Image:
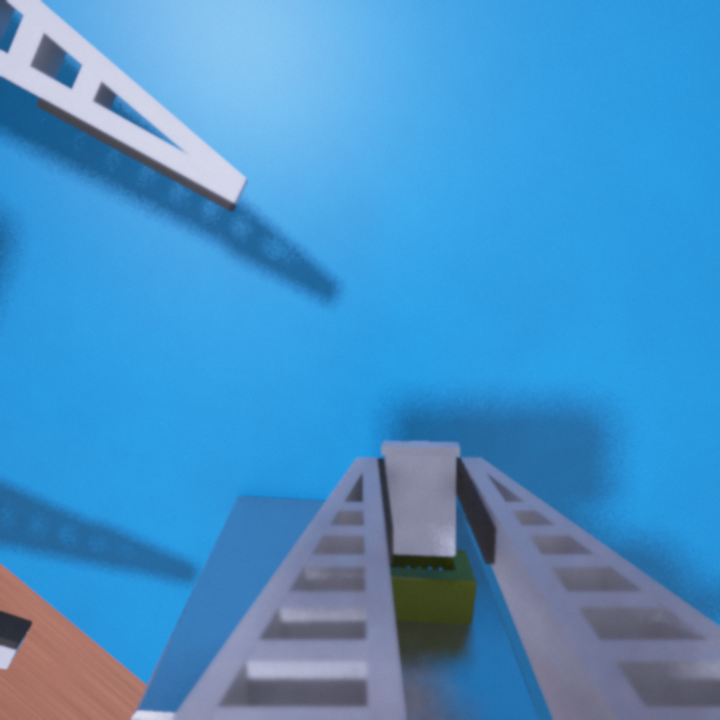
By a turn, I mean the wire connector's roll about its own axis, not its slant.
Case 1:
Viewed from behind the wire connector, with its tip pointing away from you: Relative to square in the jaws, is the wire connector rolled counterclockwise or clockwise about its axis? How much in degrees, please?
Clockwise, 6 deg
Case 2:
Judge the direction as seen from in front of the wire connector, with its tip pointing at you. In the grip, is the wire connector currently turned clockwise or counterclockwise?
Counterclockwise
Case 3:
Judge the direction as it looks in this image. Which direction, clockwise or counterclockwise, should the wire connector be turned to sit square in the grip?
Counterclockwise
